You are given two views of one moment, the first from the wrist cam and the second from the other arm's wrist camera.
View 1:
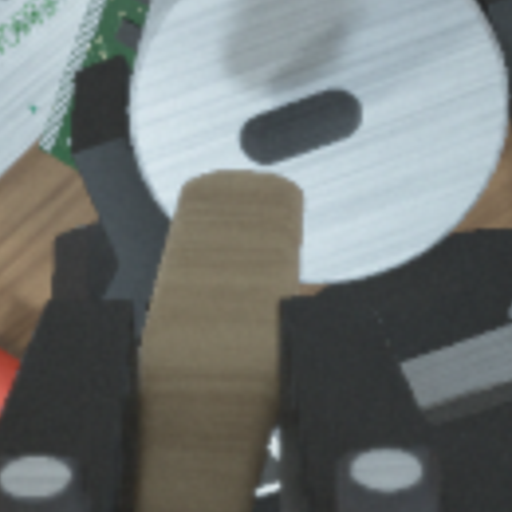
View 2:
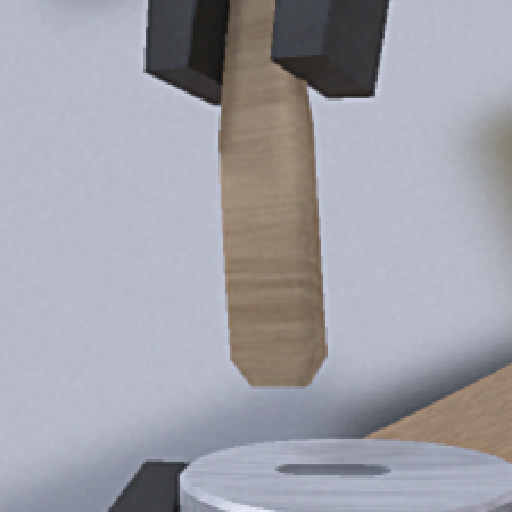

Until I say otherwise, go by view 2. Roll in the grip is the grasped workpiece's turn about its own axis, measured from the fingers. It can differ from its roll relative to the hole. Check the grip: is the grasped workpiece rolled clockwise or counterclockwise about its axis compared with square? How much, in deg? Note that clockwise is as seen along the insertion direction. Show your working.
Across its leading end, its midline runs from (253, 386) to (308, 385)
Square in the fingers, that would run from (253, 386) to (308, 385)
So it's rolled about 0°
So: 0°

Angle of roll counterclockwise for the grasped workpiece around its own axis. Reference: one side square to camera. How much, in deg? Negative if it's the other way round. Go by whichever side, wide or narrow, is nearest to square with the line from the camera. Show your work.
Across its leading end, its midline runs from (253, 386) to (308, 385)
Square to the camera, that would run from (249, 388) to (311, 384)
So it's rolled about 27° clockwise
So: -27

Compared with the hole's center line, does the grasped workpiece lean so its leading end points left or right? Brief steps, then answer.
Leading end at (280, 386)
50 mm back along its center line: (261, 35)
If it were straight, that would be at (288, 35)
The difference has a component of 26.8 px left
At about 6.86 px/mm, that's 26.8 / 6.86 = 3.9 mm
Its back end leans asin(3.9 / 50) = 4° that way, so its leading end points right
So: Right

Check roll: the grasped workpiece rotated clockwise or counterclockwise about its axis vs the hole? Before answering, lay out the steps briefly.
Across its leading end, its midline runs from (253, 386) to (308, 385)
Matched to the hole, that would run from (249, 387) to (311, 384)
So it's rolled about 21° clockwise
So: Clockwise
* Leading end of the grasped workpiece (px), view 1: (244, 182)
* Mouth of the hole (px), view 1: (300, 127)
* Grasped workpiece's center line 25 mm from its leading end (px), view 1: (227, 291)
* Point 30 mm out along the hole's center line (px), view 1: (312, 232)
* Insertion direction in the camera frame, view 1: [-0.02, -0.22, 0.98]
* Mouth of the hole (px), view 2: (333, 469)
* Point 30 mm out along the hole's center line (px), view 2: (335, 254)
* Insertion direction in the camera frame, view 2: [-0.01, 1.00, -0.05]
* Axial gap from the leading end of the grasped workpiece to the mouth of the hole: 11.7 mm
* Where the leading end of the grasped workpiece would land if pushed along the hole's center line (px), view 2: (280, 468)
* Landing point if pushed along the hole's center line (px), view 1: (244, 144)

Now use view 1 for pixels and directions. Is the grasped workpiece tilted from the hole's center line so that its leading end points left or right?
Right

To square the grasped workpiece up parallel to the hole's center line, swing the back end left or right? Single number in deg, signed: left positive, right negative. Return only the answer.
-4

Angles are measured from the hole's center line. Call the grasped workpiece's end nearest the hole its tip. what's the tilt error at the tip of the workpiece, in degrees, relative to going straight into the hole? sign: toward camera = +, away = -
+2°

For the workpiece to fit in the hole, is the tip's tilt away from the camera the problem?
No
